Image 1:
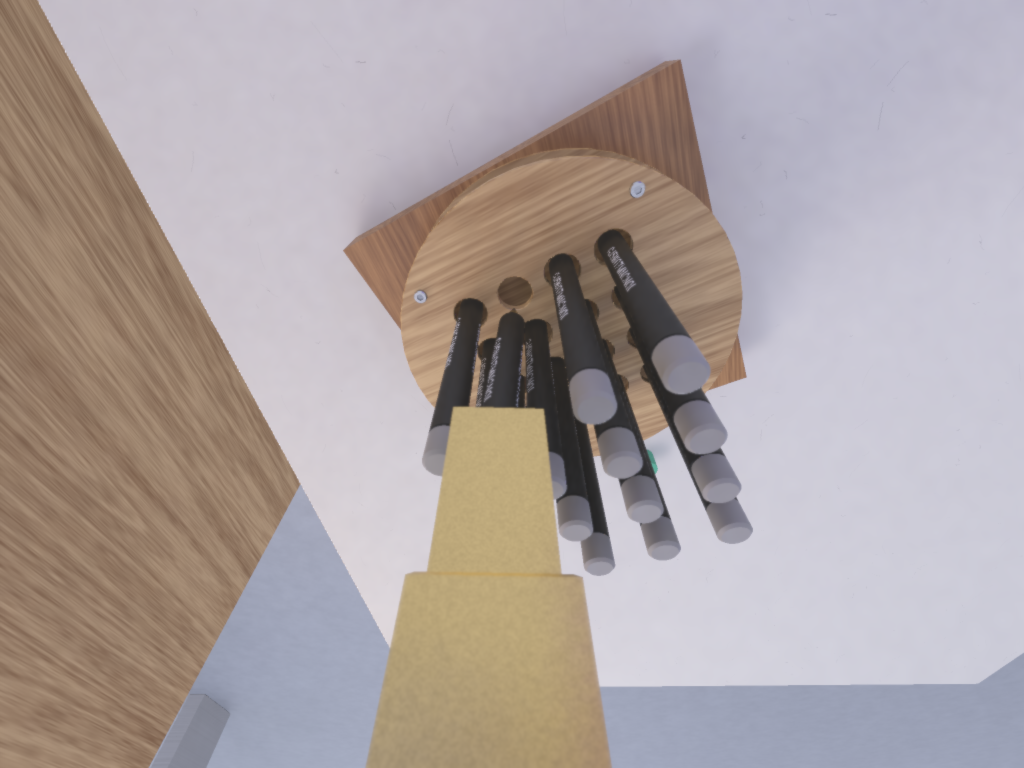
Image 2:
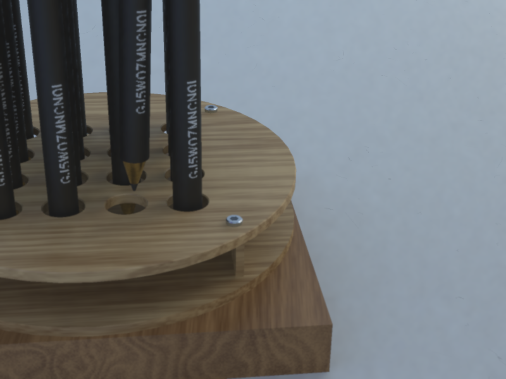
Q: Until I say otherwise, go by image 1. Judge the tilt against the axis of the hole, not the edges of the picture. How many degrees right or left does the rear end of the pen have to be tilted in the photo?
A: 3° right.

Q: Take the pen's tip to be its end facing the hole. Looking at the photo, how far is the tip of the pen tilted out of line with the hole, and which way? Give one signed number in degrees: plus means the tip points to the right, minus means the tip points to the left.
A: 3°

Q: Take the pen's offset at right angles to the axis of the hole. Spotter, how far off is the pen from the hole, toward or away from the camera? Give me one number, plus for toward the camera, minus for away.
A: -6 mm

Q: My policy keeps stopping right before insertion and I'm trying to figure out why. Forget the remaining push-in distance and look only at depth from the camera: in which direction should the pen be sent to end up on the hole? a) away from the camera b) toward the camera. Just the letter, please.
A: b
